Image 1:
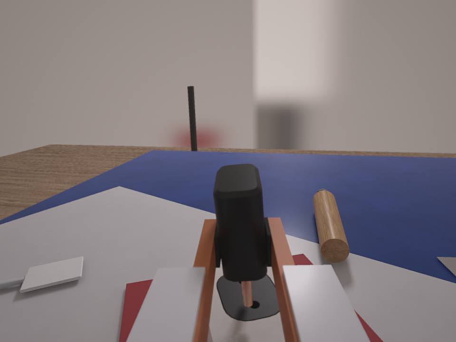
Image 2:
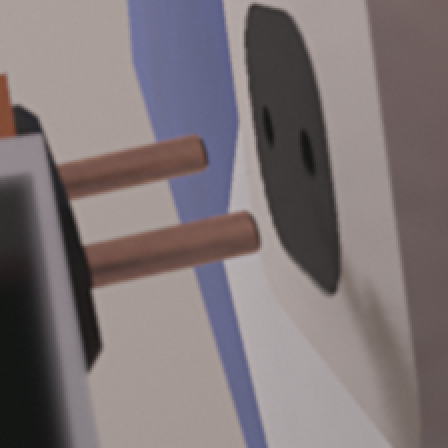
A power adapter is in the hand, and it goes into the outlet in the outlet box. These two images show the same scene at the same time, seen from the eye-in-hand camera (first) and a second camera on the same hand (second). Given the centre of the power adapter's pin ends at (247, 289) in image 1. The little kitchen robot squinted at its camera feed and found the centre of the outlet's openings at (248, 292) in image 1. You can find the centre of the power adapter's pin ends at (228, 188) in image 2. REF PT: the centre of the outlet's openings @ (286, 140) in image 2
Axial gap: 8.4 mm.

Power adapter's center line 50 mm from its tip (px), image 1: (238, 196)
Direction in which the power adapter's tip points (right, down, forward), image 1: [0.09, 0.93, 0.34]
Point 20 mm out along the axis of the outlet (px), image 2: (110, 162)
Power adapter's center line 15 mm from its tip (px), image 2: (92, 218)
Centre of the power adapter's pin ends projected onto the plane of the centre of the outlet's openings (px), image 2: (307, 178)
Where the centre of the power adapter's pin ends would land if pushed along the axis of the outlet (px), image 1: (247, 303)
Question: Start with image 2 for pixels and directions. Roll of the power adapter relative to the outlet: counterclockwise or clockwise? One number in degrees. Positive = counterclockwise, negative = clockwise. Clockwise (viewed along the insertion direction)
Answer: -16
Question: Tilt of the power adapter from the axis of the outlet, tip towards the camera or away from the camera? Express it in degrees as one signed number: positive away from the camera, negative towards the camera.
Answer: 2
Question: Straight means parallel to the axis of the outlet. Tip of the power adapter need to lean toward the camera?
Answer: Yes
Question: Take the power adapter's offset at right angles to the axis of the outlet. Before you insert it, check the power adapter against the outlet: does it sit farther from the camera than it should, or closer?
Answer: Closer
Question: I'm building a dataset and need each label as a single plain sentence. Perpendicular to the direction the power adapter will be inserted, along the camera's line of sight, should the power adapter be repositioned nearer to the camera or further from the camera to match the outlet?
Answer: It should be repositioned further from the camera.
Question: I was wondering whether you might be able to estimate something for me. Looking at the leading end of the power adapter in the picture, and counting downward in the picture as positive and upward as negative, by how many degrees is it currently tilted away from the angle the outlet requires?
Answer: -5°
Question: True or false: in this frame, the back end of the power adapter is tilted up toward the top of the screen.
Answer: False
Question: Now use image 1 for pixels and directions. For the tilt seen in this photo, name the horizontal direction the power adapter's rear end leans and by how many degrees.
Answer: Left, 4°
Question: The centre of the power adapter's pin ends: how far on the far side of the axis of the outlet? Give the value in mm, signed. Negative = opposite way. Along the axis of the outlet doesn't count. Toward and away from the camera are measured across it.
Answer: -8
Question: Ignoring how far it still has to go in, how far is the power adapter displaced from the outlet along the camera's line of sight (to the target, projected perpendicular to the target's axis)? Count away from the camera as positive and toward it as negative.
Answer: -8 mm
